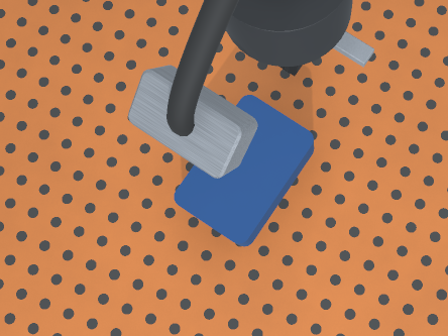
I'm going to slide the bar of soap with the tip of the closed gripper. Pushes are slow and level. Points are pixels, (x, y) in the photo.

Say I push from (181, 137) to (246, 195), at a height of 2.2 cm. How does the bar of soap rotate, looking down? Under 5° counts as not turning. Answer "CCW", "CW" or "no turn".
CCW
